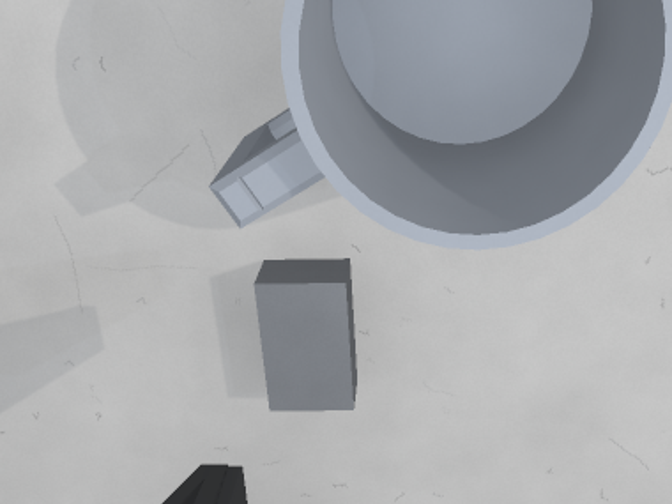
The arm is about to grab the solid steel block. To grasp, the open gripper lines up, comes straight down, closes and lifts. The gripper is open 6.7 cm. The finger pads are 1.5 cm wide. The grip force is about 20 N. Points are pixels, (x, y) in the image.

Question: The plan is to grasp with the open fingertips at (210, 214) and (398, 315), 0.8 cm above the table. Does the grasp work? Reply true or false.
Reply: false
